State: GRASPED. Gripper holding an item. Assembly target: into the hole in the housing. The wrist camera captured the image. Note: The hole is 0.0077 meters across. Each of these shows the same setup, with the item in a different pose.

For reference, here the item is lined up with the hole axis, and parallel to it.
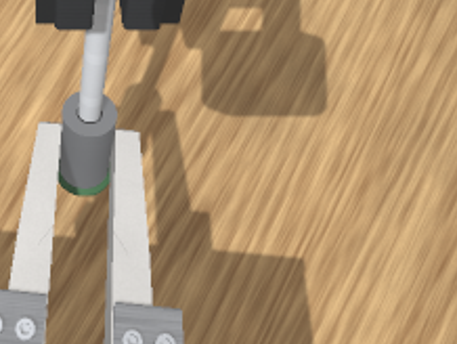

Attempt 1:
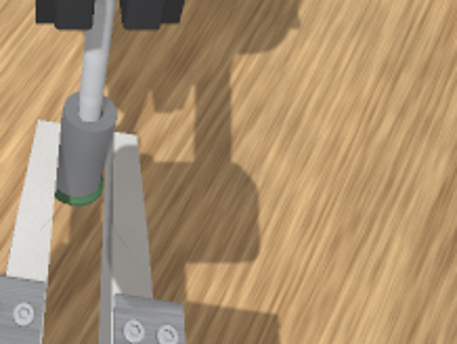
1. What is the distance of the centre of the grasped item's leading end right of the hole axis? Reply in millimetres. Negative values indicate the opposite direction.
0
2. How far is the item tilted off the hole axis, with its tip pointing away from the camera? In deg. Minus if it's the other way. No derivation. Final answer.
10
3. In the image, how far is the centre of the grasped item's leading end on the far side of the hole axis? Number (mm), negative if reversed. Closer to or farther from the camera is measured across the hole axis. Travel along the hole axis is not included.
-2

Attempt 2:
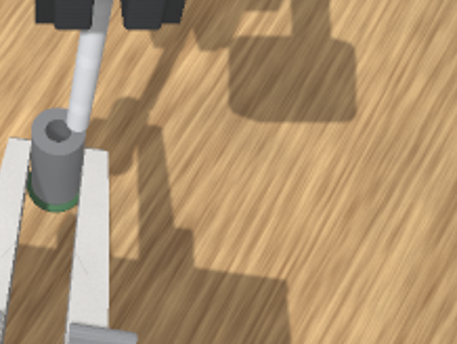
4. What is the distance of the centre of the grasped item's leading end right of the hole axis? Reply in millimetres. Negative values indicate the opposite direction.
5
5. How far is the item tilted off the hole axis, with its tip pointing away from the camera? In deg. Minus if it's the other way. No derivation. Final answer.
-4

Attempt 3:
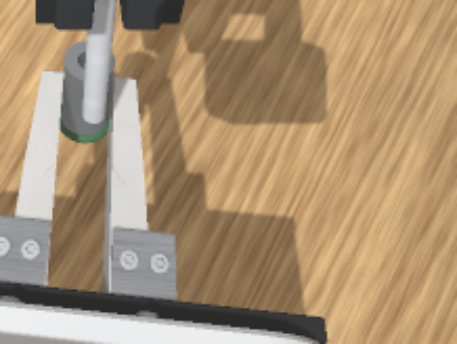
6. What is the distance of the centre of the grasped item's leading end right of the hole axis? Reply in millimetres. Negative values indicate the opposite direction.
3
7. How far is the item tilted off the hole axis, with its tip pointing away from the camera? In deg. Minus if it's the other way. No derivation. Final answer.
0
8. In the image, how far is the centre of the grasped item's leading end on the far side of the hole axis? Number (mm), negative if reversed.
-20

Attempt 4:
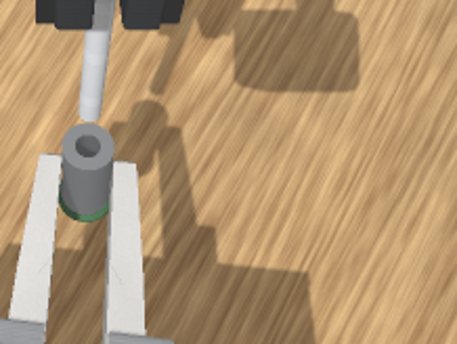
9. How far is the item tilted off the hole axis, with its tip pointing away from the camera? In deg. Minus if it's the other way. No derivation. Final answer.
-1
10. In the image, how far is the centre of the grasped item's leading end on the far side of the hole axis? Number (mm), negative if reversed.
3

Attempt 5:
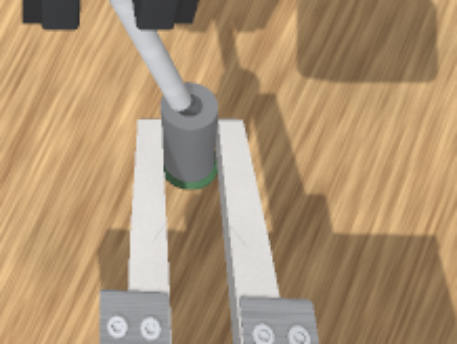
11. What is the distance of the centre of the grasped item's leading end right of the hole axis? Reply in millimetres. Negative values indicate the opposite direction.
-2
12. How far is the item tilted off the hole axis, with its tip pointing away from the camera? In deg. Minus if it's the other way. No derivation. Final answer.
3
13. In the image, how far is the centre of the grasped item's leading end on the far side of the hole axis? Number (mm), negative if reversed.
1
